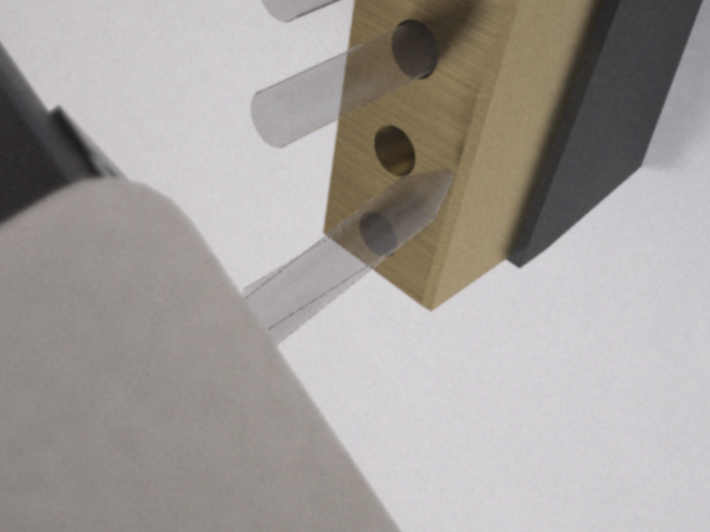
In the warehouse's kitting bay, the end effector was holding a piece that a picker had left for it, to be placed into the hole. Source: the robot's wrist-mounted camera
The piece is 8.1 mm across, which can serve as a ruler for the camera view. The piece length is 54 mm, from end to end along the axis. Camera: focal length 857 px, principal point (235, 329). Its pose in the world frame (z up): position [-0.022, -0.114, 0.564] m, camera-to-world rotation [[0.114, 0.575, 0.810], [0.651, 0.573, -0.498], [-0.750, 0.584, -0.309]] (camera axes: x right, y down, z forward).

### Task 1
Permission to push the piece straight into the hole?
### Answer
No. Tilt the piece's rear end 7 deg up in the image and 11 deg towards the camera, pivoting on its tip. Shift the piece 7.5 mm up in the image and 12.5 mm away from the camera. Then push it straight in.
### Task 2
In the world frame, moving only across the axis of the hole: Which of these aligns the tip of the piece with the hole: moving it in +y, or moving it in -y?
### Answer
-y
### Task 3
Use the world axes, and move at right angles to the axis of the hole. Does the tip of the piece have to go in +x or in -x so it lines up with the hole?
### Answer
+x
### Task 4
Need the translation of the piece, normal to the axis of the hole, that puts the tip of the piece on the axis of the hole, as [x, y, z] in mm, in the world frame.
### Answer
[5.2, -13.6, 1.0]
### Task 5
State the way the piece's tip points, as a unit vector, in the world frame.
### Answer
[-0.05, 0.03, -1.00]
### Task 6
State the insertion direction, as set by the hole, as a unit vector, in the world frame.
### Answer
[0.18, 0.00, -0.98]
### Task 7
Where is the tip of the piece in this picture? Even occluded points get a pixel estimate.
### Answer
(448, 173)
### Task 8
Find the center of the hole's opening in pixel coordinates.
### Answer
(394, 151)
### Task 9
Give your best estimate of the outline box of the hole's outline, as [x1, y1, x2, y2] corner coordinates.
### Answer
[374, 125, 415, 176]
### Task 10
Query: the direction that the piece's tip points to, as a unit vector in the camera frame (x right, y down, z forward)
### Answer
[0.76, -0.60, 0.26]
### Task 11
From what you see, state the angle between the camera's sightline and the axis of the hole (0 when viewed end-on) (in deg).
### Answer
48
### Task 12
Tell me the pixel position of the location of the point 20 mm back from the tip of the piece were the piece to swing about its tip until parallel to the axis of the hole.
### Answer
(358, 227)
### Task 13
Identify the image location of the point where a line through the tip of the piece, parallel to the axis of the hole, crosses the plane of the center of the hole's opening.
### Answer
(464, 164)
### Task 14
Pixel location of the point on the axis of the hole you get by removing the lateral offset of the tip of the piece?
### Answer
(378, 159)
